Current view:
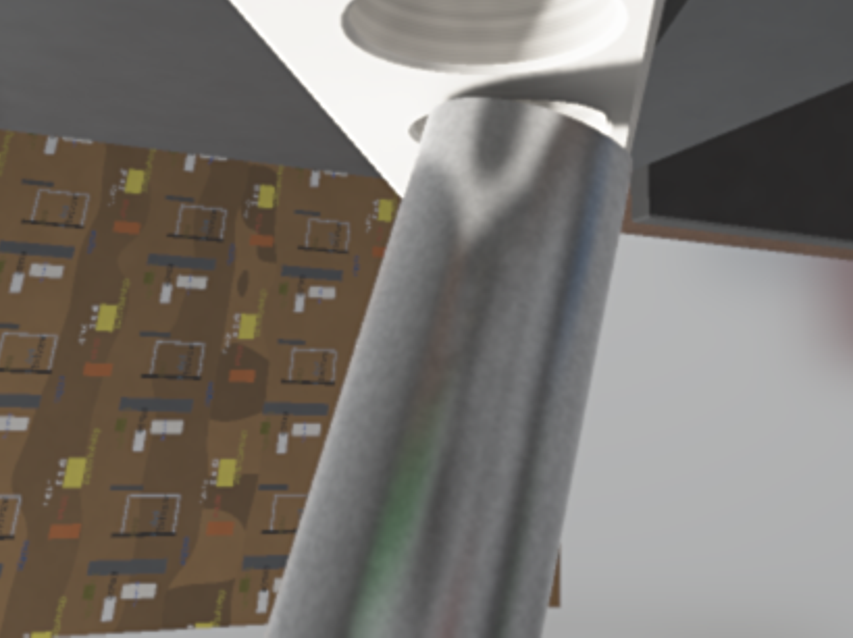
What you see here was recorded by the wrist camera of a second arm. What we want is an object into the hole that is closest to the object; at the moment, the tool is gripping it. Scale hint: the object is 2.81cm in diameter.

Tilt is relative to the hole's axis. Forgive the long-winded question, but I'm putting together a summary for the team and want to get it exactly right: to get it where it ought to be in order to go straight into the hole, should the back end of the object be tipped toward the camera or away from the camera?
Away
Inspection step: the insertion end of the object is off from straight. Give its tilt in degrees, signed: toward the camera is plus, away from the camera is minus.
-5°
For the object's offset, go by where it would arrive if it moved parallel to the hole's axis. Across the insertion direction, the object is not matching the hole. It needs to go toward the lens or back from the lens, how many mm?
Back from the lens, 11.6 mm.
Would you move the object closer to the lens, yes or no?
No
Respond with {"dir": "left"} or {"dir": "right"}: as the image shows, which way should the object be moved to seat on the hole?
{"dir": "left"}
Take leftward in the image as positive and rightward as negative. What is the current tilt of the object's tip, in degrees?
-16°
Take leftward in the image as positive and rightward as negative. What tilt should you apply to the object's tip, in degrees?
16°
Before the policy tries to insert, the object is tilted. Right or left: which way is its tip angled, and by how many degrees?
Right, 16 degrees
